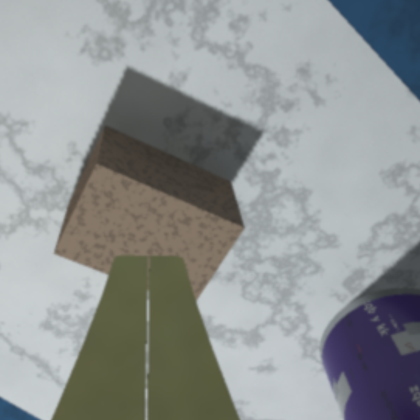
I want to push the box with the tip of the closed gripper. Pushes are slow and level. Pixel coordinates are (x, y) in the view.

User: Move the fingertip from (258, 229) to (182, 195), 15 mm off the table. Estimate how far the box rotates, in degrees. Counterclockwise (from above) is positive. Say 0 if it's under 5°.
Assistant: 20
